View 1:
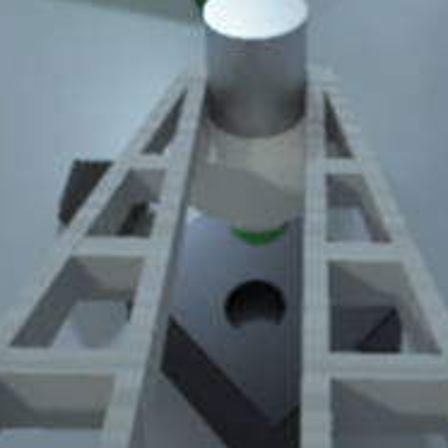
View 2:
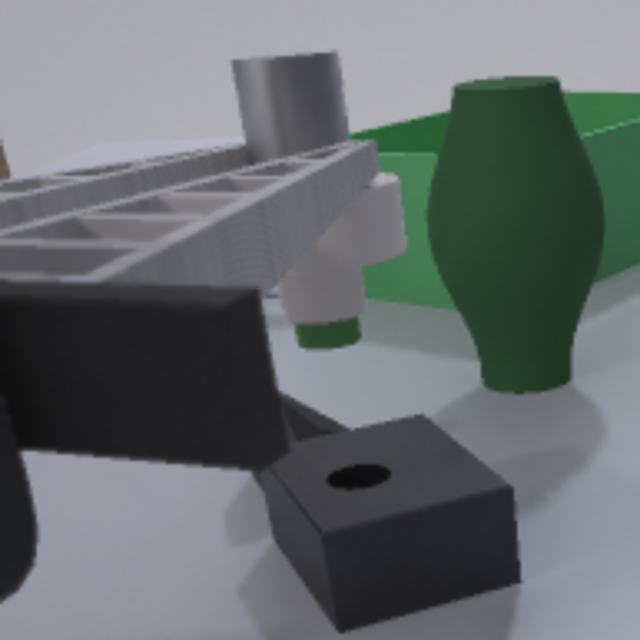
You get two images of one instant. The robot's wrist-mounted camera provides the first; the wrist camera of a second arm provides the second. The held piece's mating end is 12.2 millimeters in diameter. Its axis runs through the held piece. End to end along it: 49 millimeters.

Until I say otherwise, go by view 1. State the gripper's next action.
Tilt the held piece's rear end 2.6° towards the camera, pivoting on its tip. Move the held piece 1 mm left and 4 mm away from the camera. Then guide it straight in.
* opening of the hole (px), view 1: [255, 306]
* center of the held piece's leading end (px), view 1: [259, 222]
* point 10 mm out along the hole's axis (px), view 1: [255, 273]
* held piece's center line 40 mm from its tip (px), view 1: [256, 50]
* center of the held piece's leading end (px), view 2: [329, 342]
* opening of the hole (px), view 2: [358, 476]
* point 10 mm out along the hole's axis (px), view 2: [351, 430]
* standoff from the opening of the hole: 29 mm
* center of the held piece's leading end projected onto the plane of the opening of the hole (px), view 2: [353, 485]
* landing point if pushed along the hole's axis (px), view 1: [258, 323]
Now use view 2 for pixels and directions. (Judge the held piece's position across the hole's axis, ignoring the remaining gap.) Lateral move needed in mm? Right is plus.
1 mm
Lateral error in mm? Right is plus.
-1 mm
